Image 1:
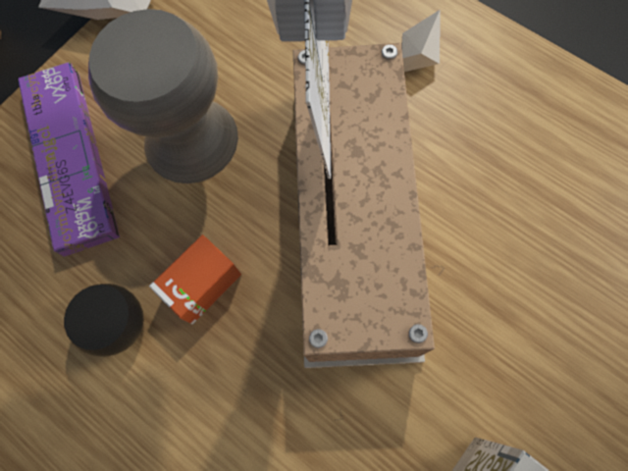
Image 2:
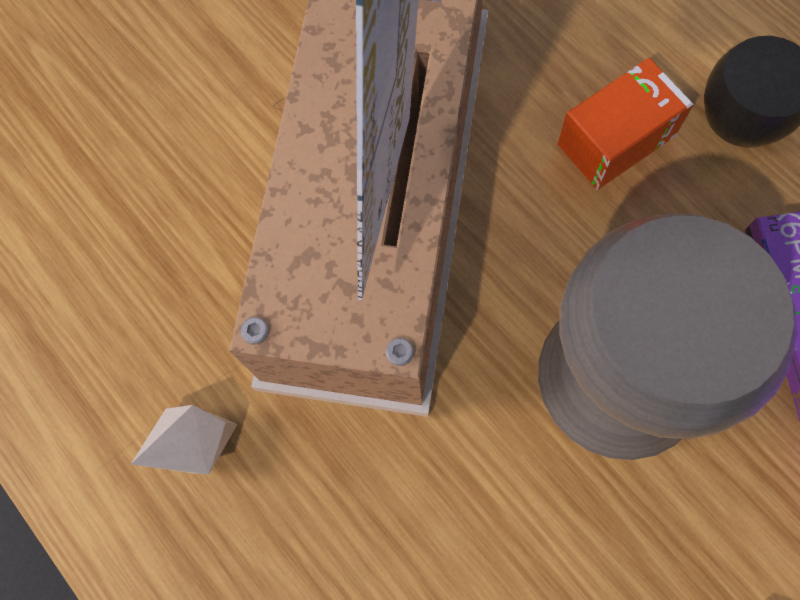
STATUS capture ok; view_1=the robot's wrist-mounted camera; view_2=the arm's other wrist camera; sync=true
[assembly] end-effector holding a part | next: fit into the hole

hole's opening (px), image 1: (328, 176)
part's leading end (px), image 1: (328, 109)
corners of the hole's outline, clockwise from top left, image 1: (320, 113), (328, 113), (336, 244), (327, 245)
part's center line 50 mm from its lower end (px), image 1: (318, 53)
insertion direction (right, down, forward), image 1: [0.04, 0.30, 0.95]
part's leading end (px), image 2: (385, 203)
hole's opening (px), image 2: (407, 144)
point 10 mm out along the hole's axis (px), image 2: (406, 124)
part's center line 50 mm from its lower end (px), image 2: (392, 44)
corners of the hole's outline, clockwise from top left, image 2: (417, 50), (429, 51), (396, 245), (383, 243)
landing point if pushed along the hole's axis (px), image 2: (388, 223)
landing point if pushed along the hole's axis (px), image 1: (328, 125)
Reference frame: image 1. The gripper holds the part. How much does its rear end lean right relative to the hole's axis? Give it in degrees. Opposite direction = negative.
-3
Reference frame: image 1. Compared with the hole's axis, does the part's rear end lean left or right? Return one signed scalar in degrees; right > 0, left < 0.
-3
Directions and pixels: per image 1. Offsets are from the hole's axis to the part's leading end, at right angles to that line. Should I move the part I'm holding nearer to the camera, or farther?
I should move it nearer.
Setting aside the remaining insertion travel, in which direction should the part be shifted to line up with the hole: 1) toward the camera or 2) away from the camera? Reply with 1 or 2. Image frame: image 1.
1
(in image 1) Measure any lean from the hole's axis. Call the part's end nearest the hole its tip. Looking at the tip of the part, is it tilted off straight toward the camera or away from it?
Away
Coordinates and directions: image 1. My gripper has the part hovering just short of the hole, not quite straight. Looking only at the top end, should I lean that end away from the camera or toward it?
Away from the camera.
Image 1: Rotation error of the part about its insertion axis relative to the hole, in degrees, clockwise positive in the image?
+3
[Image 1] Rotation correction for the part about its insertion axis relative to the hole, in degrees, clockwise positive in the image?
-3
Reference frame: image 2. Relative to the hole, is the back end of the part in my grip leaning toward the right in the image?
Yes
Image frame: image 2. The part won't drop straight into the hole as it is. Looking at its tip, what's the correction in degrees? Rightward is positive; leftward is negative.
+6°
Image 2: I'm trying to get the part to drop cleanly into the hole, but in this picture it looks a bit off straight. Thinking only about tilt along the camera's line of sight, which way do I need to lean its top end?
Toward the camera
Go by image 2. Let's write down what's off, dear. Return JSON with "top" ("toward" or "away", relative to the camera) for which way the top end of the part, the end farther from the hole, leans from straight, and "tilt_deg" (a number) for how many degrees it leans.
{"top": "away", "tilt_deg": 11}
